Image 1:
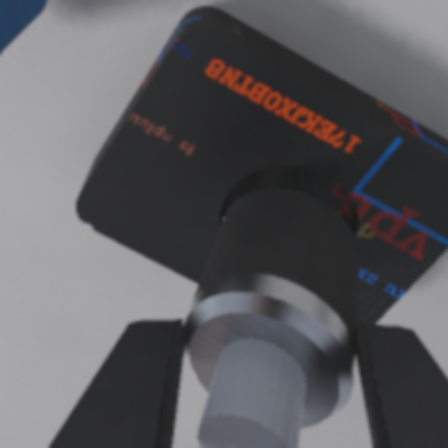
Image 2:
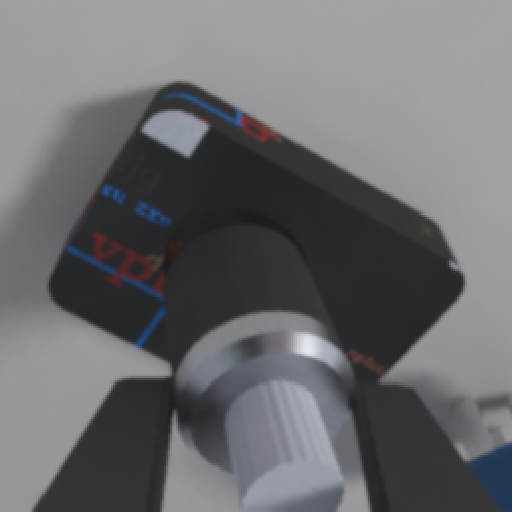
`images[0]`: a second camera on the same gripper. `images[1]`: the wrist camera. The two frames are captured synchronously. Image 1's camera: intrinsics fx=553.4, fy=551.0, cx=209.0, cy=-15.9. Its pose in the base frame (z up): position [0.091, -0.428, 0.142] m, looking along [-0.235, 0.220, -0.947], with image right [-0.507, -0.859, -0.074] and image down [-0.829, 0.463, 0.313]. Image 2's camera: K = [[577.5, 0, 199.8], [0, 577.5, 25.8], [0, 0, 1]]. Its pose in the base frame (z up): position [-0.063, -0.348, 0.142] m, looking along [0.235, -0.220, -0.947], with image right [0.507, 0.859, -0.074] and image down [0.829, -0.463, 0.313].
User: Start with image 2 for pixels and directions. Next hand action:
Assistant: Tilt the gripped bottle's rear end 12.2° left, pivoting on its leading end. Shift the gripped bottle 0.09 cm away from the camera. Then push it straight in.
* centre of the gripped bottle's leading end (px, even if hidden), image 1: (289, 239)
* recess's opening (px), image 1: (288, 223)
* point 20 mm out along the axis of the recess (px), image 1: (294, 302)
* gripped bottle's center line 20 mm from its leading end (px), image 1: (272, 321)
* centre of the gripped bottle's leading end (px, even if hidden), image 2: (233, 279)
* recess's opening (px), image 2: (233, 269)
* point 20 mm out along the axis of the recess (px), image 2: (231, 350)
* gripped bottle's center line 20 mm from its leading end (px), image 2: (256, 363)
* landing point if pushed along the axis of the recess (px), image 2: (233, 266)
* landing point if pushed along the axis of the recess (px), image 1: (288, 226)
